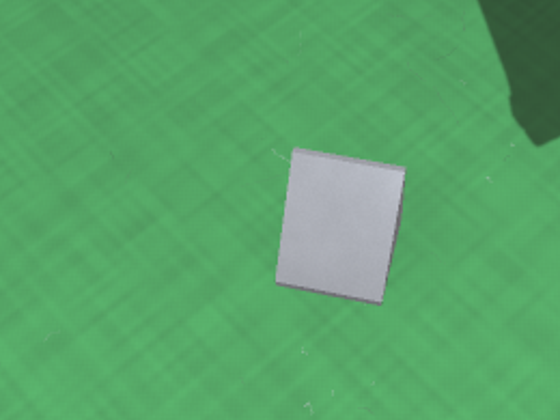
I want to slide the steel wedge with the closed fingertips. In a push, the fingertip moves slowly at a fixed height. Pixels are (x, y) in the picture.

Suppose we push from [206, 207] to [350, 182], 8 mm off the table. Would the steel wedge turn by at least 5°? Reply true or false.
true
